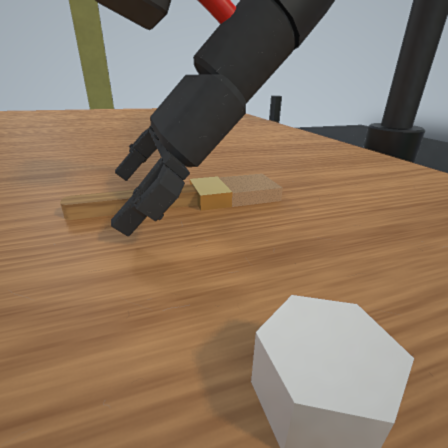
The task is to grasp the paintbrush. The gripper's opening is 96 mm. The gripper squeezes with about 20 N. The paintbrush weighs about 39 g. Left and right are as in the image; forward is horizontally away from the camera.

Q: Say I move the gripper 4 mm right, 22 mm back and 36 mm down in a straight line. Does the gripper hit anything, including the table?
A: Yes
